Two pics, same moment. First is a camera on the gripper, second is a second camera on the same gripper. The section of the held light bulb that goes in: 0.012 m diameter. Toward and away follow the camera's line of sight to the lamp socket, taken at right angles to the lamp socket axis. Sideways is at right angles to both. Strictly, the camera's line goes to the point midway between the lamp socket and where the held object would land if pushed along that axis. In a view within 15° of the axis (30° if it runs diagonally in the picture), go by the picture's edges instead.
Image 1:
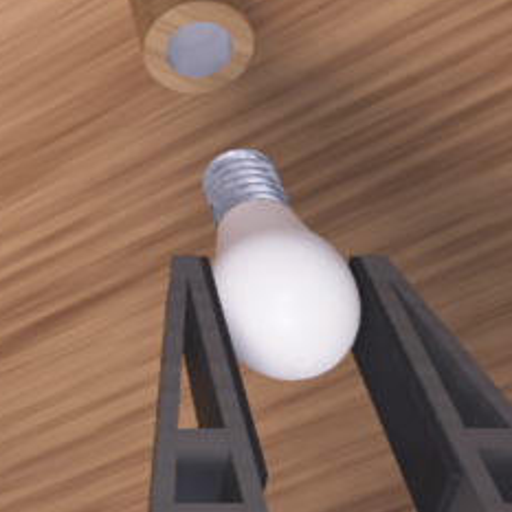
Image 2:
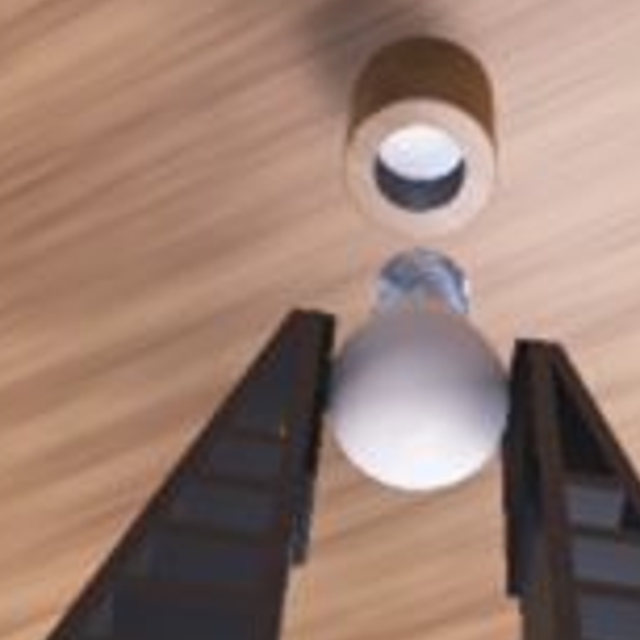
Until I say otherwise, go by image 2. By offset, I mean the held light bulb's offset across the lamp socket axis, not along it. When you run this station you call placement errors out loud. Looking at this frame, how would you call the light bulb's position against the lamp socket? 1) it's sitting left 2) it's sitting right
2
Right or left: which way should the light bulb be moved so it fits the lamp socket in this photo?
left
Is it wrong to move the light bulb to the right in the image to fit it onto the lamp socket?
Yes
